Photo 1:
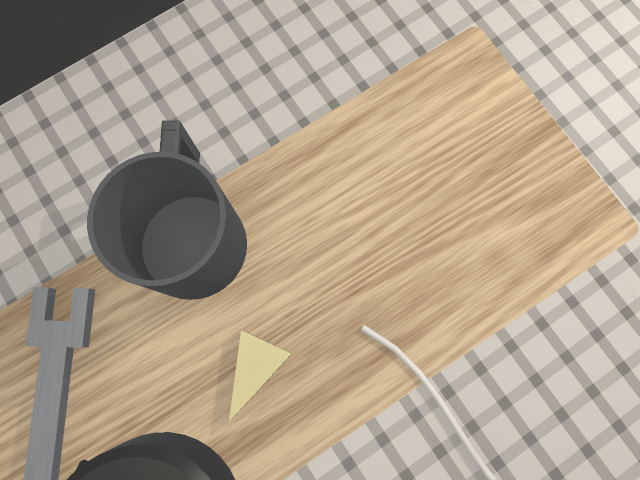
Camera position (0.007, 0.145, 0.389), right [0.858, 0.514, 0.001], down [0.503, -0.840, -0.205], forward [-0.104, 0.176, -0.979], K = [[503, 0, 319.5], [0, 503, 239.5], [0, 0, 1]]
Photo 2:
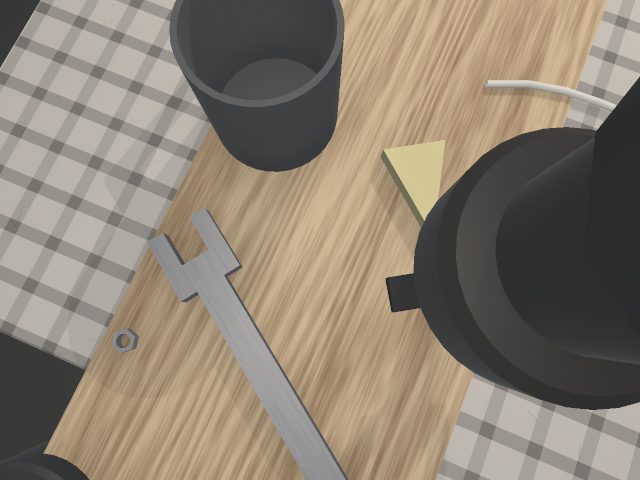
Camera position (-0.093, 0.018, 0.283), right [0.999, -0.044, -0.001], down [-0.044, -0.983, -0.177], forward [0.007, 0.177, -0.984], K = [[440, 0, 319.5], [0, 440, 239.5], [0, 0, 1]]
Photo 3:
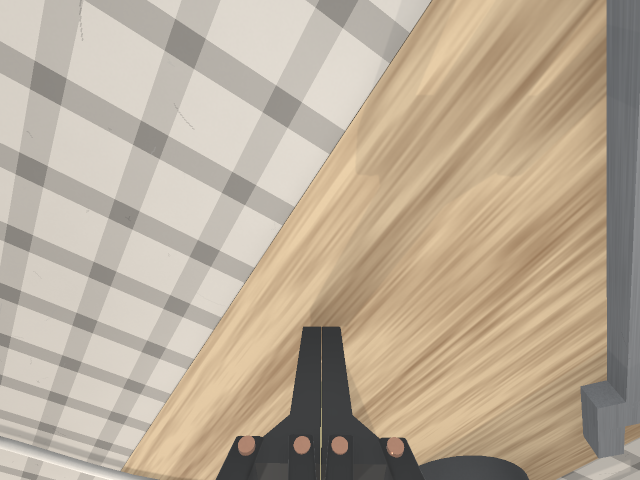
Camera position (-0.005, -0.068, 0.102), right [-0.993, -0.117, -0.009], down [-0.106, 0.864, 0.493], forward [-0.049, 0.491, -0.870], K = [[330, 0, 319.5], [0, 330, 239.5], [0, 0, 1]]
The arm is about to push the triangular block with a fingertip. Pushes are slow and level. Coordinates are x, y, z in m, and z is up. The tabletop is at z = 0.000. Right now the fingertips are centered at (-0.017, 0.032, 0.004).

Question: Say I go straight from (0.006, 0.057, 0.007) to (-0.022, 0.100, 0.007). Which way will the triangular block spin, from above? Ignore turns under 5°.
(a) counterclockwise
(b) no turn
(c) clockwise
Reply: c
